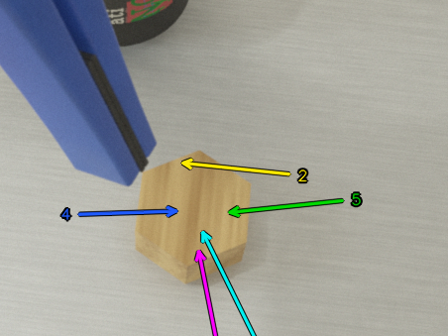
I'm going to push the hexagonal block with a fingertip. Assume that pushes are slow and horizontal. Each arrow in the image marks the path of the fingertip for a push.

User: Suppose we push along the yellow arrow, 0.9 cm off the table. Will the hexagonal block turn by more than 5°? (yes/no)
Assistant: yes
